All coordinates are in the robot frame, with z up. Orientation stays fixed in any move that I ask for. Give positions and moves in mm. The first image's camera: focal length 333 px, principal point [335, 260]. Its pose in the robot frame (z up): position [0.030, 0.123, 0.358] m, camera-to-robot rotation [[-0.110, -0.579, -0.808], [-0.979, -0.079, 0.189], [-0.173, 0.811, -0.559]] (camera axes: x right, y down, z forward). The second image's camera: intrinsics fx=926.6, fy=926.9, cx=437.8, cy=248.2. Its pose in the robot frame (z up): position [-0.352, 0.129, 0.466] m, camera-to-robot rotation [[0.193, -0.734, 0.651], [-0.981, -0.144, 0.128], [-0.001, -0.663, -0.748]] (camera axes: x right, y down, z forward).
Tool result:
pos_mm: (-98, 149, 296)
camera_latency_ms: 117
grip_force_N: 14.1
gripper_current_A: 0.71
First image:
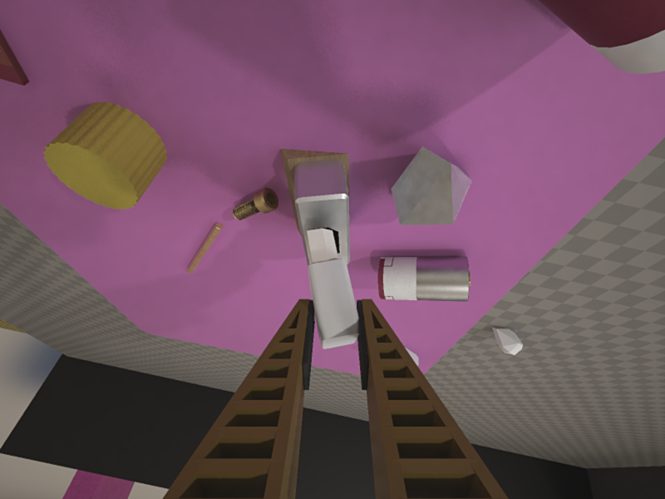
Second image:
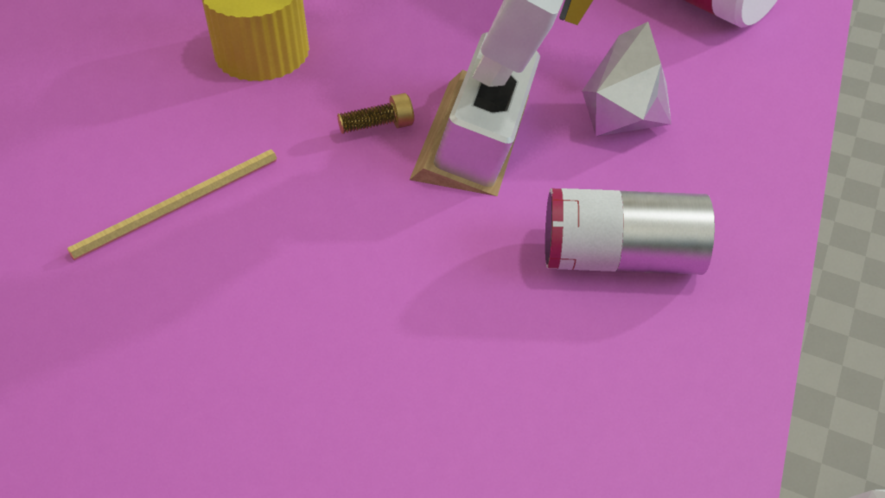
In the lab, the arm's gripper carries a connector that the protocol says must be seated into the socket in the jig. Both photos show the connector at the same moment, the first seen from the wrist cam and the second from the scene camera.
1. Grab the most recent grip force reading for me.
14.1 N
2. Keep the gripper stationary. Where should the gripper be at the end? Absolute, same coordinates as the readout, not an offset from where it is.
(-98, 149, 296)
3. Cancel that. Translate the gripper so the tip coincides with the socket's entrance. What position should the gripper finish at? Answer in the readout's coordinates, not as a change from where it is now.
(-107, 148, 290)
